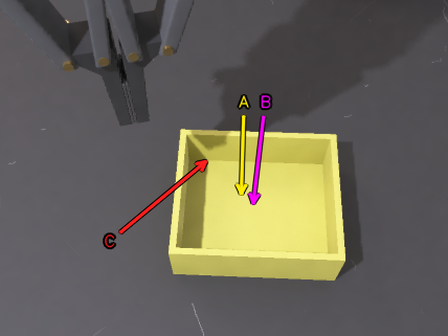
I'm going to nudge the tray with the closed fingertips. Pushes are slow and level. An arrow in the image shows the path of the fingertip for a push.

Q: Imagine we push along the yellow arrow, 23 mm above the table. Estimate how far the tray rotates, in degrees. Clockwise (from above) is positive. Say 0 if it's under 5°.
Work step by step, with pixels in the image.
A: The push goes from [243, 116] to [241, 193].
In the image, it goes mostly down.
The center of mass is at [255, 206]. Projected to the push's height, it's at [256, 198].
The push's line passes left of the center of mass.
Pushing down, left of the center of mass, turns it counterclockwise.
Answer: -18
